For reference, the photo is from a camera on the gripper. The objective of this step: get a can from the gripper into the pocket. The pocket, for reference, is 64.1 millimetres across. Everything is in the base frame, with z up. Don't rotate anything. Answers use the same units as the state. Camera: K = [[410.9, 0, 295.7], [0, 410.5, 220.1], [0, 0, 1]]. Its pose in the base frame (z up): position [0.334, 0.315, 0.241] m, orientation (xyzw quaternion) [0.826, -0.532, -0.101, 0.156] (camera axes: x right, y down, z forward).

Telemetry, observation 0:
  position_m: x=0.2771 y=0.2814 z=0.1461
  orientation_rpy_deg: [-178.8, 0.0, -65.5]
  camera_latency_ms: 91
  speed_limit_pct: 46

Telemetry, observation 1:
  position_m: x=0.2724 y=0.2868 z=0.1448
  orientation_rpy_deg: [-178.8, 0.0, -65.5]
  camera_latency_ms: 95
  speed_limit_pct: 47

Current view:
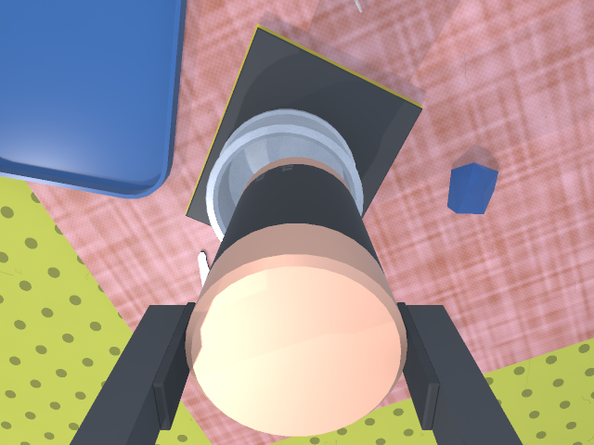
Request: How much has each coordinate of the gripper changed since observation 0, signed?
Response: x=-0.0047 y=0.0054 z=-0.0013
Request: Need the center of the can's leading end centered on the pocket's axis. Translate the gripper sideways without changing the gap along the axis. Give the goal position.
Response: x=0.2736 y=0.2936 z=0.1448
